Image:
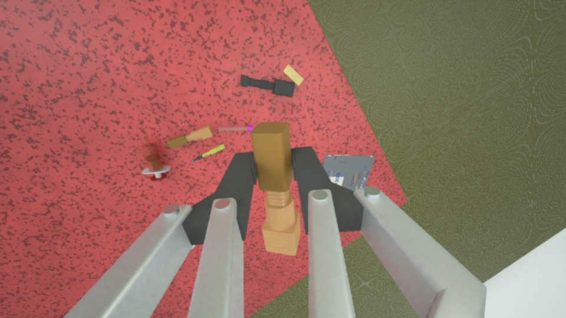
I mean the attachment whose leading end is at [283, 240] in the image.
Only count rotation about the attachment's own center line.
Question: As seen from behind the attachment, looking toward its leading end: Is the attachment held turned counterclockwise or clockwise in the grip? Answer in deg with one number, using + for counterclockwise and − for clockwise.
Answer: -16
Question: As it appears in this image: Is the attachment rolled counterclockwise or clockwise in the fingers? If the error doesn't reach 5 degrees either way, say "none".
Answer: Clockwise
